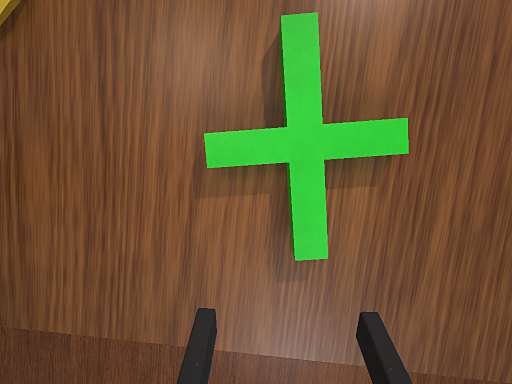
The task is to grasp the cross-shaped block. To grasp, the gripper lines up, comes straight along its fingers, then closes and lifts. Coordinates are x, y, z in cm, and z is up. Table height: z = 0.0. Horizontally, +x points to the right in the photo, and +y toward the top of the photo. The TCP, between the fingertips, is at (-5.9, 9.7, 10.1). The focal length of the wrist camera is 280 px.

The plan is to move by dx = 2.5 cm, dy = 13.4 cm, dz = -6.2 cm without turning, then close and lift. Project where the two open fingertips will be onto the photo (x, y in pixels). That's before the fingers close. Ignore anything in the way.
(278, 19) and (378, 19)

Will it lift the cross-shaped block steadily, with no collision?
No.

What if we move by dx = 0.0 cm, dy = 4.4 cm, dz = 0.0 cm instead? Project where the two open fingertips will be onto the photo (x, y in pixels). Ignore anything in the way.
(214, 207) and (362, 209)

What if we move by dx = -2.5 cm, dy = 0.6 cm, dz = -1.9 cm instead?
(168, 281) and (286, 283)
